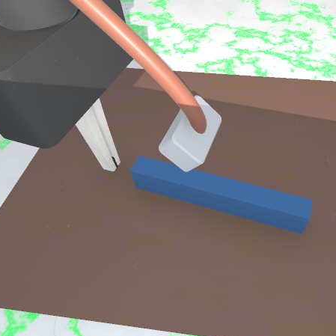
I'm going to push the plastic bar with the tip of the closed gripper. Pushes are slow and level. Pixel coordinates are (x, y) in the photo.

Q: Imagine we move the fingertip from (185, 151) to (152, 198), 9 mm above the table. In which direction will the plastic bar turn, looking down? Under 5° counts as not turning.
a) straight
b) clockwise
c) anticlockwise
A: c
